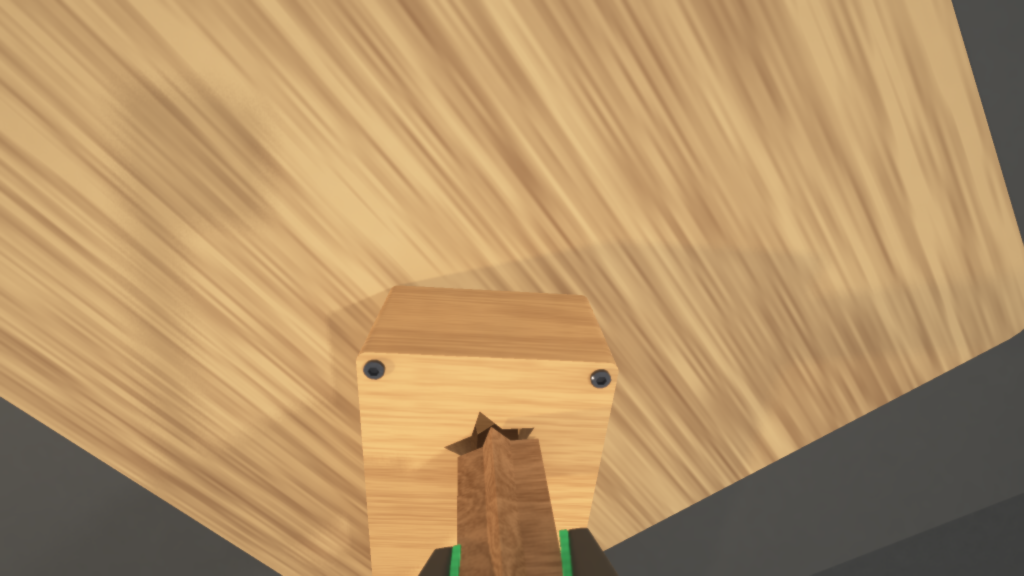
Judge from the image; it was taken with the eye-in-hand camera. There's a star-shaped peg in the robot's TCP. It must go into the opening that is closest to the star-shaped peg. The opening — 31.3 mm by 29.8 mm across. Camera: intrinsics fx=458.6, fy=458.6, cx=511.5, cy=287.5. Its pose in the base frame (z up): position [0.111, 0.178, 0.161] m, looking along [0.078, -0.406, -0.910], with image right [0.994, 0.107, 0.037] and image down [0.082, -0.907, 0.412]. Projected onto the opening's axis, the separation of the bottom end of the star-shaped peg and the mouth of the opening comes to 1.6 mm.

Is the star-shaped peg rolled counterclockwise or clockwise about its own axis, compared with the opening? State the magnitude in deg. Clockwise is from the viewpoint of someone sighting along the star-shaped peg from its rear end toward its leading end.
1° clockwise

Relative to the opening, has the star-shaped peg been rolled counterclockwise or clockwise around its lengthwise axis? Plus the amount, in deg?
1° clockwise

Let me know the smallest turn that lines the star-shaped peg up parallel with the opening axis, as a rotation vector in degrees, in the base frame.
[-4, -4, 0]

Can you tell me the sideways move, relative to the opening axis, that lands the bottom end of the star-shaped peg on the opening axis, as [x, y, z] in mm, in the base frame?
[-3.0, 1.7, 0.0]

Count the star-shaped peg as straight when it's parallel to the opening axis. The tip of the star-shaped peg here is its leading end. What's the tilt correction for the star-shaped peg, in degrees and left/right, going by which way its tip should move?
4° right

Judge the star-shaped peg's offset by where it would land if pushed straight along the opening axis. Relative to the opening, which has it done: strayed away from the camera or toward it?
away

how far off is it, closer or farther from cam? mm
farther, 2 mm

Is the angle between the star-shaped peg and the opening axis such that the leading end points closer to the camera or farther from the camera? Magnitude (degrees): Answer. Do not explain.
5° closer

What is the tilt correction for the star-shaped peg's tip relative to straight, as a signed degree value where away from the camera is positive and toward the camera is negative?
+5°

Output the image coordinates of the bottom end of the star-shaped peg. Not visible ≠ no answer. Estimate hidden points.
[500, 456]

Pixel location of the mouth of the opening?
[492, 448]

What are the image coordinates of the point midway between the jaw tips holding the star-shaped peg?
[512, 543]

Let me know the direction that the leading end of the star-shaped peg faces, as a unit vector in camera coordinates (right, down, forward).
[-0.10, -0.48, 0.87]

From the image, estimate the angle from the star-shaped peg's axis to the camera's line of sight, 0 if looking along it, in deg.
49

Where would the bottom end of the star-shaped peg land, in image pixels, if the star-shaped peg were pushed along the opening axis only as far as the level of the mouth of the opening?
[500, 453]

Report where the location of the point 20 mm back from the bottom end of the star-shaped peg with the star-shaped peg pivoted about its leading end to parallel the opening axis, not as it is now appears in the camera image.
[501, 507]
